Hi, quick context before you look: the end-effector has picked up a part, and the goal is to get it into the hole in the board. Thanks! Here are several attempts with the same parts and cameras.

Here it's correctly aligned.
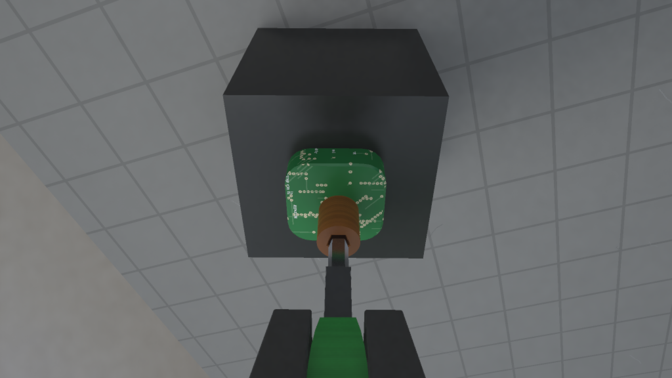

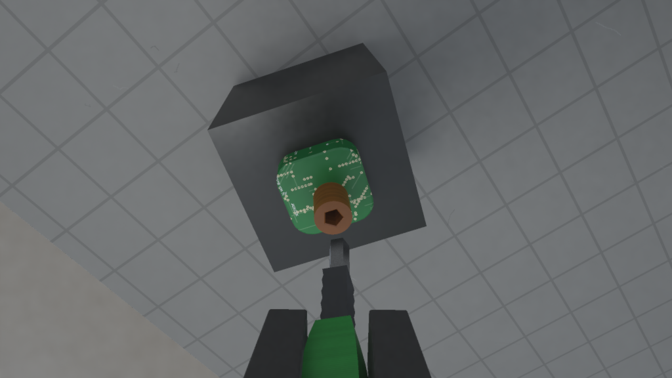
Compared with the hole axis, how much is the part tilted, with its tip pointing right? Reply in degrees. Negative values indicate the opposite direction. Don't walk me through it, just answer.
5
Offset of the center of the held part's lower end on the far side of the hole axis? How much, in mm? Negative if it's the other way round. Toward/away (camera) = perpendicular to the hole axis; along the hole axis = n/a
-2.7
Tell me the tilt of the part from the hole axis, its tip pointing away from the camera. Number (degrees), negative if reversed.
-9
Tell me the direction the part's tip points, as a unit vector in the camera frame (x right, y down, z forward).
[0.00, -0.58, 0.81]

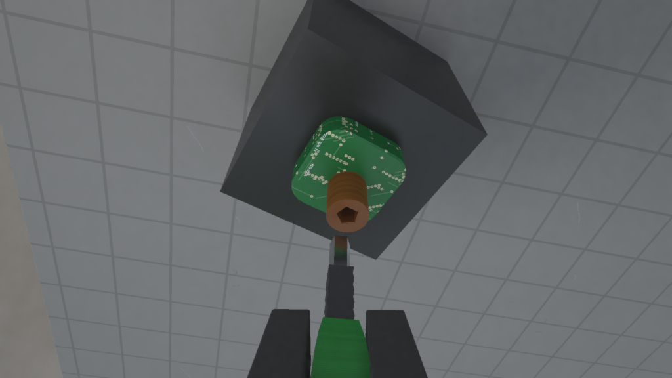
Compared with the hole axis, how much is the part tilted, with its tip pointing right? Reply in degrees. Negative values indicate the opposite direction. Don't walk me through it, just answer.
1
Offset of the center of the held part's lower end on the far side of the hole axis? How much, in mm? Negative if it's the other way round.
4.1
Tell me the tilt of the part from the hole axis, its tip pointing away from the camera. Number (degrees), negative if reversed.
-2
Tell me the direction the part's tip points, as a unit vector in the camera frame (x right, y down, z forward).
[0.02, -0.62, 0.79]

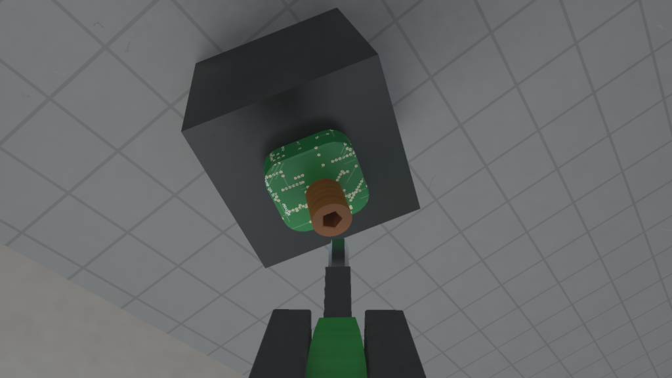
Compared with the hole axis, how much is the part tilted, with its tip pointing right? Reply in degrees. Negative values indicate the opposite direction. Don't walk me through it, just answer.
12
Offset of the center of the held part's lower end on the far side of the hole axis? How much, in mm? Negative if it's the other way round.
0.1
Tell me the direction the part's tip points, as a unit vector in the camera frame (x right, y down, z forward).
[0.00, -0.58, 0.81]

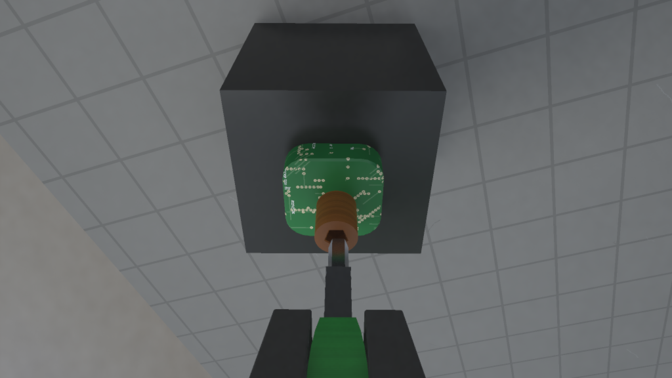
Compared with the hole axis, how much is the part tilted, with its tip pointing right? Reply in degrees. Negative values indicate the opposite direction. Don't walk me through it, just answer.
0
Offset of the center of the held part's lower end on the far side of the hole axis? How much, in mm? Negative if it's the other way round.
1.3
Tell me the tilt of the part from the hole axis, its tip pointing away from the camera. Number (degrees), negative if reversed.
0
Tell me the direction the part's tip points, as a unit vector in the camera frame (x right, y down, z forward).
[0.00, -0.58, 0.81]

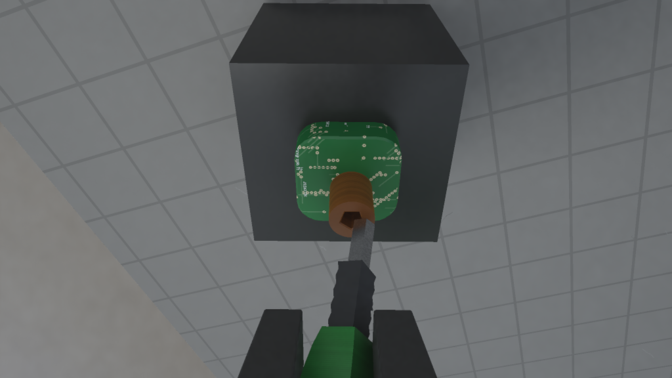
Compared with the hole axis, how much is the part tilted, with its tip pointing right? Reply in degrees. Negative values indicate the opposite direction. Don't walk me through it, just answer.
10
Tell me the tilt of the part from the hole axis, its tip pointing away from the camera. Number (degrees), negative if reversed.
-19
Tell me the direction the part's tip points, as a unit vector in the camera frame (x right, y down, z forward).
[0.15, -0.81, 0.56]

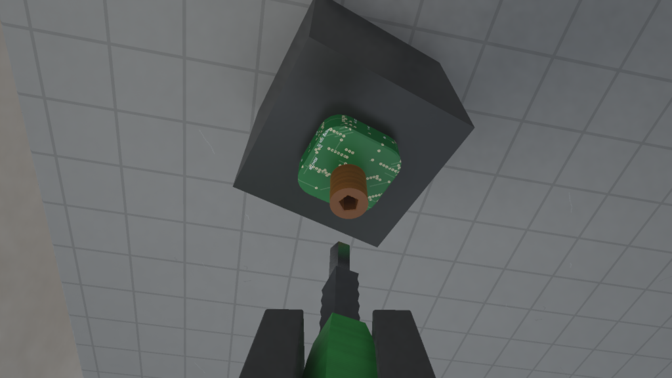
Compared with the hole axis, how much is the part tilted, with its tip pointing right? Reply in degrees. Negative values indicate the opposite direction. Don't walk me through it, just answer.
1
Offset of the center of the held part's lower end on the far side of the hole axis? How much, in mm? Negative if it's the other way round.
1.1
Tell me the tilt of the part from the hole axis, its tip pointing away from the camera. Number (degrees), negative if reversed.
3
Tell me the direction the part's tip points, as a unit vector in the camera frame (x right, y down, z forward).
[0.02, -0.54, 0.84]

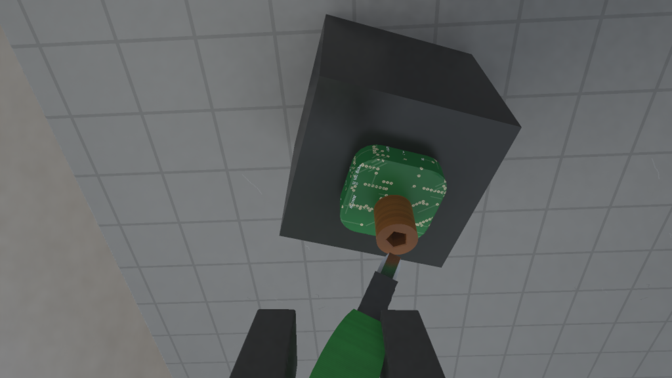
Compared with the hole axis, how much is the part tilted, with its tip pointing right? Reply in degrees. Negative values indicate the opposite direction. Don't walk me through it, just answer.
17
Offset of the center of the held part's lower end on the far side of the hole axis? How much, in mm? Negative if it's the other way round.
0.7
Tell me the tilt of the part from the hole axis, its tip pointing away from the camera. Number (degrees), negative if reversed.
13
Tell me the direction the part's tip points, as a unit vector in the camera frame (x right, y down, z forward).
[0.34, -0.42, 0.84]
